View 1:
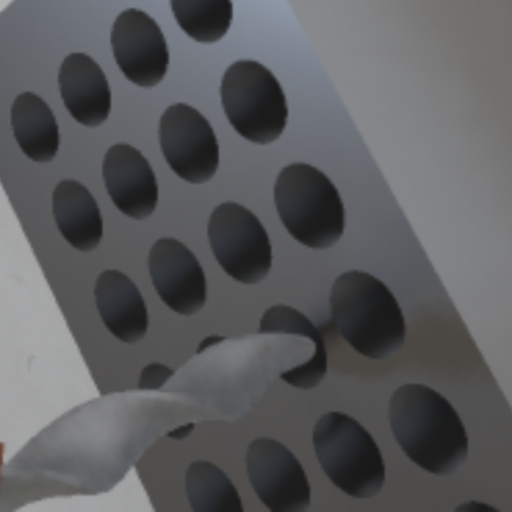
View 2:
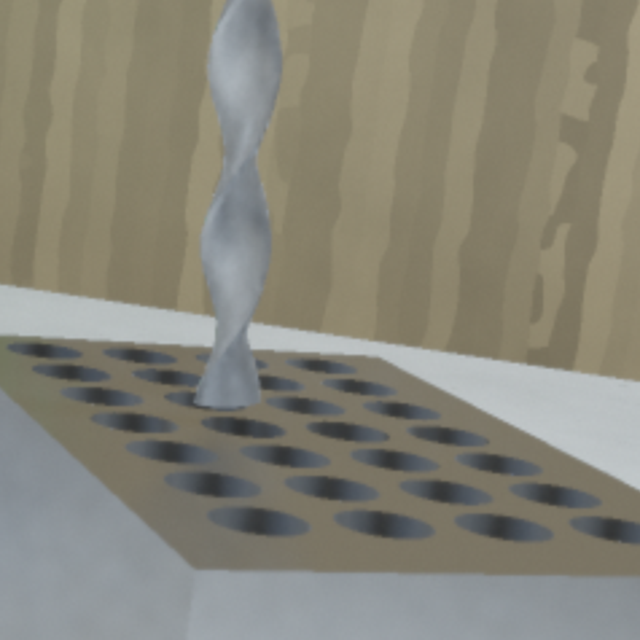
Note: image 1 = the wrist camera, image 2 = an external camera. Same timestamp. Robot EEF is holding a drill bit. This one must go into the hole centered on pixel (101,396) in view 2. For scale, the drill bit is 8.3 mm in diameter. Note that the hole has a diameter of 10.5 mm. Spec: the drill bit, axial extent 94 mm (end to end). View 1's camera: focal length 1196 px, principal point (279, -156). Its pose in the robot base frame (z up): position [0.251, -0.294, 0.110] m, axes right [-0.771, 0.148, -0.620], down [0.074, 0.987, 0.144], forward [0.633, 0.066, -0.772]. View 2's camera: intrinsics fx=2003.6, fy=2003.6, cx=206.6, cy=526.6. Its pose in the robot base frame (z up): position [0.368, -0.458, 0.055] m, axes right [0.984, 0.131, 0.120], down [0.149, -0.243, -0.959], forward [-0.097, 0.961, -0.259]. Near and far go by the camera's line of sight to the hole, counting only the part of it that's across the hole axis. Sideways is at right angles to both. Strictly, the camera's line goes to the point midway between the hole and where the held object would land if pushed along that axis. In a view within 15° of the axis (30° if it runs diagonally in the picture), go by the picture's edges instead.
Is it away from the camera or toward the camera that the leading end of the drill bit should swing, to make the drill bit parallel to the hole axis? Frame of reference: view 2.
Toward
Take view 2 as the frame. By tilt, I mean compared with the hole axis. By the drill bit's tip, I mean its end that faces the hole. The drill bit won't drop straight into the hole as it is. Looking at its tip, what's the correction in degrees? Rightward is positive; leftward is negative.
-4°
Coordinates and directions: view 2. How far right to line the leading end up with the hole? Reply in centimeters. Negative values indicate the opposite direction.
-1.52
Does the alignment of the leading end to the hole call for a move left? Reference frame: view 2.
Yes
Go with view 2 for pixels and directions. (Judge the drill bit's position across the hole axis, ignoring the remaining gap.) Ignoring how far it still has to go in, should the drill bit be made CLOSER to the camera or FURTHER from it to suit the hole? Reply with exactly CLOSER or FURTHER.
FURTHER
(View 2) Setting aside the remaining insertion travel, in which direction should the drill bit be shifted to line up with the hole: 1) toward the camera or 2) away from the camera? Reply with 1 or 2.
2
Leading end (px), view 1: (288, 351)
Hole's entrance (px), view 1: (427, 429)
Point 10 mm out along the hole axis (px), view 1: (378, 478)
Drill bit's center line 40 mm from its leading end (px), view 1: (33, 477)
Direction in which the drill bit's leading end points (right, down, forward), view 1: [0.60, 0.05, 0.80]
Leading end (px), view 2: (227, 401)
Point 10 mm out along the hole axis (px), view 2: (110, 316)
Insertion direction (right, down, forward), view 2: [-0.12, 0.96, 0.26]
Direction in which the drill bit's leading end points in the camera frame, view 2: [-0.04, 0.90, 0.43]
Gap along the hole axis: 0.31 cm
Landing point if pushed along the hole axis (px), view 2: (224, 426)
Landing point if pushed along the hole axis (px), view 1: (304, 339)
